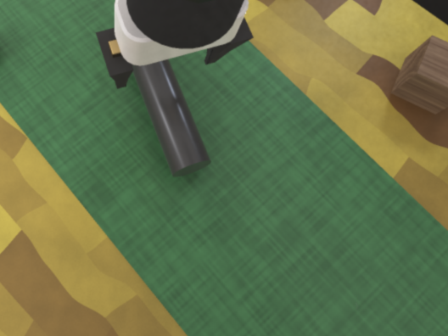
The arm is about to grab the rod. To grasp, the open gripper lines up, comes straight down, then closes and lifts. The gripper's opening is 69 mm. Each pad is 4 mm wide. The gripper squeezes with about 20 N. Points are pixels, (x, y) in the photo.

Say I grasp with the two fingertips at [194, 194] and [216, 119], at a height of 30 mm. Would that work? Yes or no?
No
